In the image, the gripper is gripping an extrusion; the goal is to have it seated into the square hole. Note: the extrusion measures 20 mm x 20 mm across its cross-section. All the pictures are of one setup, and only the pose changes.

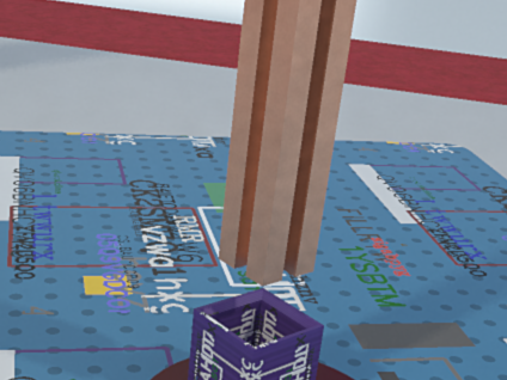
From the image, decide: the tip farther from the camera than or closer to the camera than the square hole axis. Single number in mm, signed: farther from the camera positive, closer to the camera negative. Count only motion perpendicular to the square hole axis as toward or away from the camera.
-0.1
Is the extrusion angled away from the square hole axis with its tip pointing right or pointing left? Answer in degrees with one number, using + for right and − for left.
0
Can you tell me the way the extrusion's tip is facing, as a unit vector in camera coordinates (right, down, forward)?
[-0.10, 0.87, 0.49]

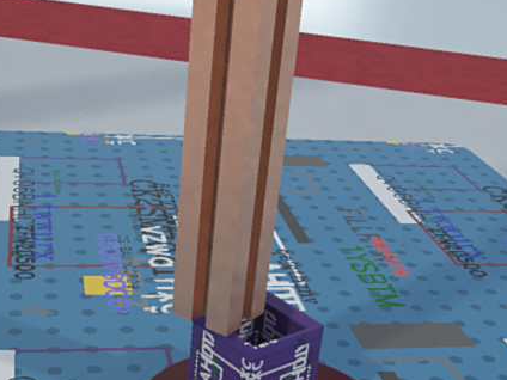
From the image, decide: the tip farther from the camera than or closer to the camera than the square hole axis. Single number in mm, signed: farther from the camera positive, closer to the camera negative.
-2.7
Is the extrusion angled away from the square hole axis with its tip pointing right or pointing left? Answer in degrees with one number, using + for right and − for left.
0
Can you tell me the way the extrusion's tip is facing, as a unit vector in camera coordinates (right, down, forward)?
[-0.09, 0.87, 0.49]
